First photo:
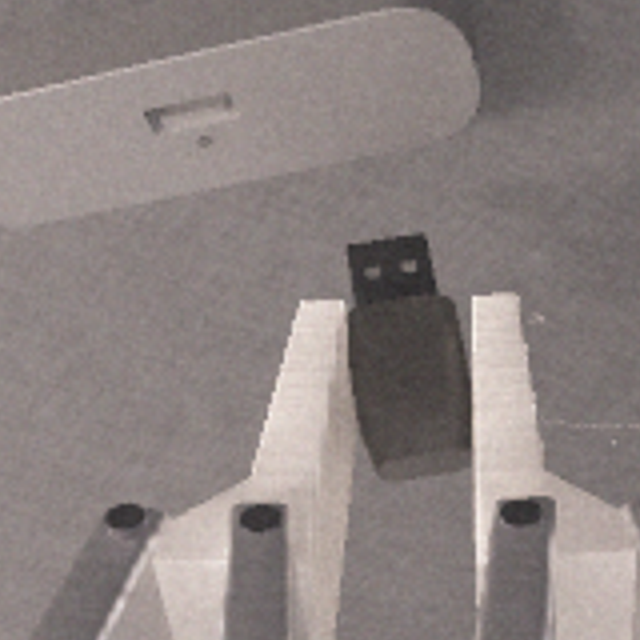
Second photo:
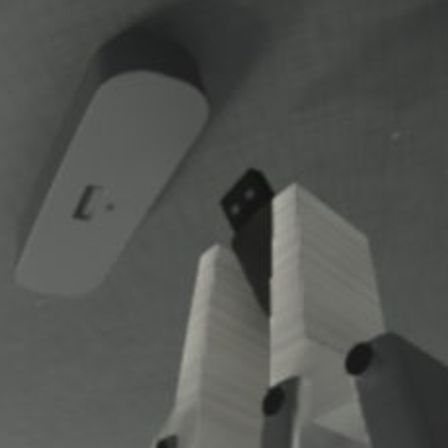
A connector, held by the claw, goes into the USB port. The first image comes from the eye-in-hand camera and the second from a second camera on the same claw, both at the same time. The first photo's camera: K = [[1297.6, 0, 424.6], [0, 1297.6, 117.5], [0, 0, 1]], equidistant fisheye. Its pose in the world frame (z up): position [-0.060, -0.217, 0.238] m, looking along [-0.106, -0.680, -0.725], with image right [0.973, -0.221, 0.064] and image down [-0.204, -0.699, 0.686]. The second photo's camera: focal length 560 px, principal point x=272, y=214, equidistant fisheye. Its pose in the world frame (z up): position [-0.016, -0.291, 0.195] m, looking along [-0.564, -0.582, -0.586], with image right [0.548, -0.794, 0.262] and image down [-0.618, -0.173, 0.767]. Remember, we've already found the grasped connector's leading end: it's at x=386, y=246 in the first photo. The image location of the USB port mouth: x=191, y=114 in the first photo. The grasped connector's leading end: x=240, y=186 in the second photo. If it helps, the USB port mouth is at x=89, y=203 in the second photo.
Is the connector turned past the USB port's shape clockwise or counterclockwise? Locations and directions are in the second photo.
clockwise
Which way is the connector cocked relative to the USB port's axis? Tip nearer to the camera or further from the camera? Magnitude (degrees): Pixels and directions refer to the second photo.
Nearer, 0.7°
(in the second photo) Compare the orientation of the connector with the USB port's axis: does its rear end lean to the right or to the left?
Right
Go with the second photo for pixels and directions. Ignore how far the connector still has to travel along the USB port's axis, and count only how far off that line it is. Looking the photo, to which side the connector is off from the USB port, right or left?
Right
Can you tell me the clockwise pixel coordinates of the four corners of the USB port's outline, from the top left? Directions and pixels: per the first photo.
x=142, y=111, x=228, y=92, x=239, y=118, x=155, y=136
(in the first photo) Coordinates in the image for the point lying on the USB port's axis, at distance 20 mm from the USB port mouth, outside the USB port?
x=181, y=222
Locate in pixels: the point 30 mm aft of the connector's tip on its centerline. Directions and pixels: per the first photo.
x=418, y=425
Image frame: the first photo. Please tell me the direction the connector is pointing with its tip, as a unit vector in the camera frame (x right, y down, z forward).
[-0.16, -0.76, 0.63]
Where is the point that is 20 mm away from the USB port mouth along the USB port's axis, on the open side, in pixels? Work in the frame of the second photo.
x=95, y=274
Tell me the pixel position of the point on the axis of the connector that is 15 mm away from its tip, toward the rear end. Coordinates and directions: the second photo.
x=265, y=235
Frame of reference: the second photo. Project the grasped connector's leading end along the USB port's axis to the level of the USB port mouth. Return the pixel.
x=235, y=172
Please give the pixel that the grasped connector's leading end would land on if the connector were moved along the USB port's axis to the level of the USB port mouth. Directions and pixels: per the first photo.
x=385, y=223
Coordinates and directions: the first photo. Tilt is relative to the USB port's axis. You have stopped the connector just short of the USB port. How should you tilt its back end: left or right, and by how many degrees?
Left, 6.2°
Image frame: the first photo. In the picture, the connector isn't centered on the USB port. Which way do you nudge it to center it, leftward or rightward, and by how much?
Leftward, 28 mm
